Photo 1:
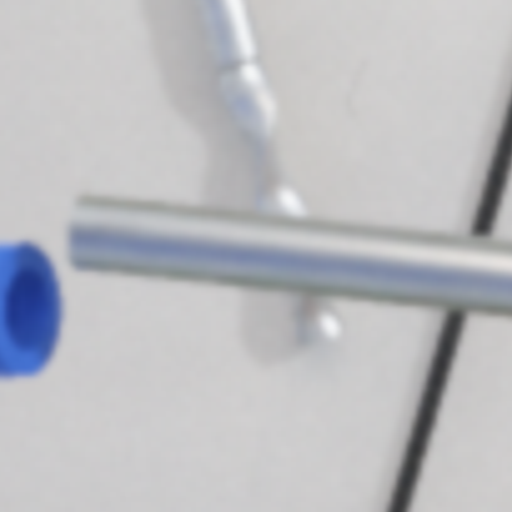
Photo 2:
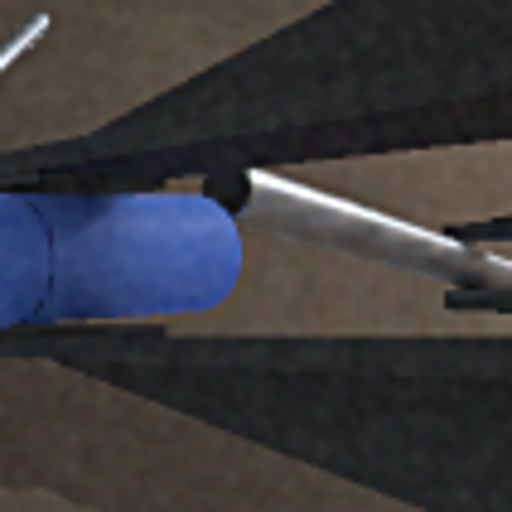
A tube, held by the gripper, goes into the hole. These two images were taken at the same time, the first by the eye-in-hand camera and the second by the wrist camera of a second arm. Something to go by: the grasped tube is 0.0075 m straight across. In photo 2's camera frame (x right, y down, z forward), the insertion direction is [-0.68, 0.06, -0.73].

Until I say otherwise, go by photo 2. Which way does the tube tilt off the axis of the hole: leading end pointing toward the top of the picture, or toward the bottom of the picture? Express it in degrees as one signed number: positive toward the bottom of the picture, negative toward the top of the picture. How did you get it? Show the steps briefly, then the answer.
Leading end at x=225, y=190
50 mm back along its center line: x=363, y=233
If it were straight, that would be at x=428, y=195
The difference has a component of 37.8 px toward the bottom of the picture
At about 6.83 px/mm, that's 37.8 / 6.83 = 5.5 mm
Its back end leans asin(5.5 / 50) = 6° that way, so its leading end points toward the top of the picture
Answer: -6
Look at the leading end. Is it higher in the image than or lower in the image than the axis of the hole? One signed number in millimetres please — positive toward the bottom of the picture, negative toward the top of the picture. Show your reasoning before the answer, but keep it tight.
Leading end at x=225, y=190, hole at x=194, y=253
Gap along the axis ≈ 6.4 mm
Pushed straight in, it lands at x=192, y=189
Its miss has a component of 64.3 px toward the top of the picture
Scale that way ≈ 8.63 px/mm
Offset = 64.3 / 8.63 = 7.5 mm
Answer: -7.5
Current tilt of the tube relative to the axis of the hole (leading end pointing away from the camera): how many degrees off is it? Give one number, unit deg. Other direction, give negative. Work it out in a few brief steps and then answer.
Leading end at x=225, y=190
50 mm back along its center line: x=363, y=233
If it were straight, that would be at x=428, y=195
The difference has a component of 60.8 px further from the camera
At about 5.87 px/mm, that's 60.8 / 5.87 = 10.4 mm
Its back end leans asin(10.4 / 50) = 12° that way, so its leading end points nearer to the camera
Answer: -12
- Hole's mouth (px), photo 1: x=27, y=309
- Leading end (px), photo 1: x=80, y=231
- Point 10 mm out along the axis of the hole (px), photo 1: x=106, y=307
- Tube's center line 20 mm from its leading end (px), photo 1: x=263, y=251
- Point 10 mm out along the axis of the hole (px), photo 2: x=244, y=252
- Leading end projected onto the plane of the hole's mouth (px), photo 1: x=30, y=234
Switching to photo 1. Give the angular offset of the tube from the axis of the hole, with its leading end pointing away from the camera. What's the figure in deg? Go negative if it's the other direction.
-12
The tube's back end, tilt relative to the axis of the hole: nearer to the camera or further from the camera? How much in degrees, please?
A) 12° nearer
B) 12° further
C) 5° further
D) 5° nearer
B
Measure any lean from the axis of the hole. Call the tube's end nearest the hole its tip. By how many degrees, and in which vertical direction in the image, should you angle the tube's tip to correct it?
7° down
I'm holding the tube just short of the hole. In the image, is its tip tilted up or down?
Up
